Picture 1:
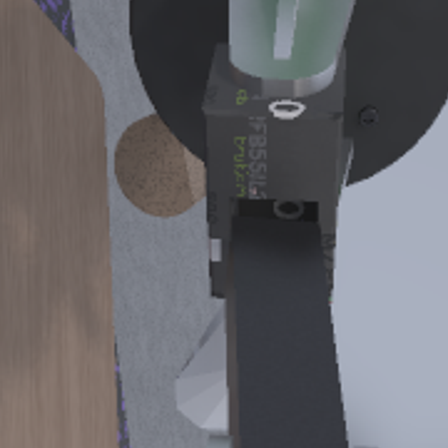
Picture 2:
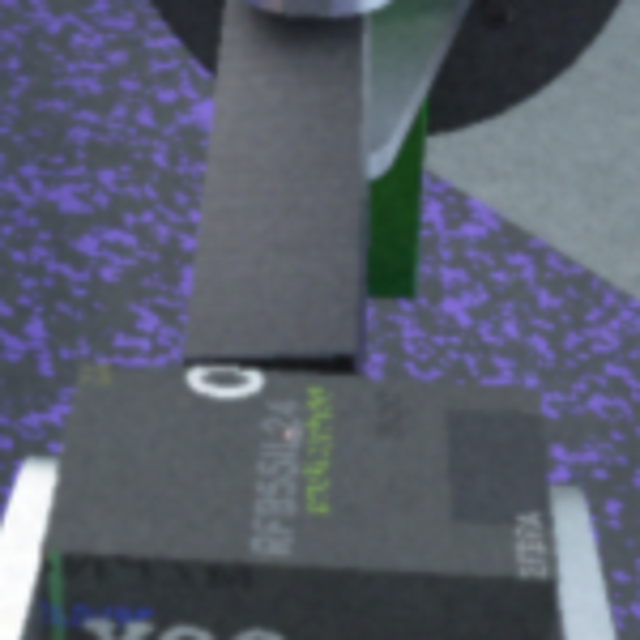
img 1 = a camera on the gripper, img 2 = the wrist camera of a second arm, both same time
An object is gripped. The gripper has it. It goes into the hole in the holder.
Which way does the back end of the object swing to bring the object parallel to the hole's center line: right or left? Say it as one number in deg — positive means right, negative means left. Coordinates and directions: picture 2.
0
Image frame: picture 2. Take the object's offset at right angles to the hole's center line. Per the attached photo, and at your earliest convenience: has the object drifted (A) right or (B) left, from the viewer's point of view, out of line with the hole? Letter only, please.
A
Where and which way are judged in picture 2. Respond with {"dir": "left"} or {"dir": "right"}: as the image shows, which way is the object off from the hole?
{"dir": "right"}
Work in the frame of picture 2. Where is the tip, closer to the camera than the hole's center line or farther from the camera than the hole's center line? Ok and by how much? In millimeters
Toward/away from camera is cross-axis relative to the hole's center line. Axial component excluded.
0 mm
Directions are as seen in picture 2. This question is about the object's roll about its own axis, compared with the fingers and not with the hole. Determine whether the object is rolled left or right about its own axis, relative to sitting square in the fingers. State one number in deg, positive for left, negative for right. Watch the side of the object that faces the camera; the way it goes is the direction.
4
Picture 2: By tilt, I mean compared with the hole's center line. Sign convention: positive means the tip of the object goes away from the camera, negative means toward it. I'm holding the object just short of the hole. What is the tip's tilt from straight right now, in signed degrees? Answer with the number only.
6
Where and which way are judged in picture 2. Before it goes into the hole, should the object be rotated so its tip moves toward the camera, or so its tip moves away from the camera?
It should be rotated so its tip moves toward the camera.
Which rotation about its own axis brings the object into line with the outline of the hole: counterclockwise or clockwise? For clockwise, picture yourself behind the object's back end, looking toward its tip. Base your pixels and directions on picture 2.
Counterclockwise
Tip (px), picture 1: [271, 256]
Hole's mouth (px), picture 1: [273, 239]
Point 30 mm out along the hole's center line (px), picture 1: [262, 334]
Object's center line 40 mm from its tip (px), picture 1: [281, 398]
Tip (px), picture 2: [275, 421]
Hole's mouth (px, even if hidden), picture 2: [247, 478]
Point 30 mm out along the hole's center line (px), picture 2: [264, 306]
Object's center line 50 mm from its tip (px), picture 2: [295, 130]
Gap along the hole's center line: 9 mm
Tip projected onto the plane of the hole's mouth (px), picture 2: [271, 479]
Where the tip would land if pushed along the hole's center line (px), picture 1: [274, 229]
